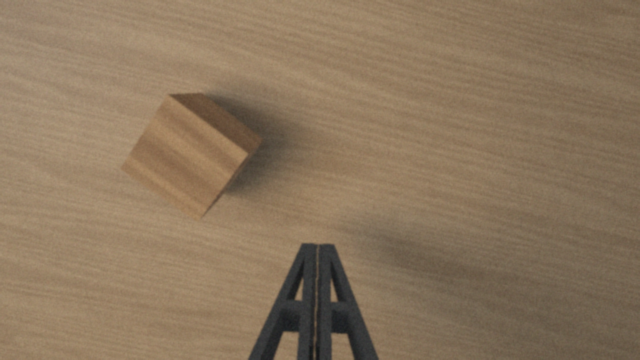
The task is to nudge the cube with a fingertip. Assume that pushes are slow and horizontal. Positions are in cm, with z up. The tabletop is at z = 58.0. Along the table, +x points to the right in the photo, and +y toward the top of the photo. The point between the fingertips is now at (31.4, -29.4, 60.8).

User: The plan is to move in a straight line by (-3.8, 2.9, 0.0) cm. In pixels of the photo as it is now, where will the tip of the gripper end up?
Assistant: (211, 175)

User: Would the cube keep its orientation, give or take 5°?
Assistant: Yes

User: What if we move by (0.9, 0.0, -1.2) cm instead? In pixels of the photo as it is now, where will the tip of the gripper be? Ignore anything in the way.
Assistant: (340, 237)
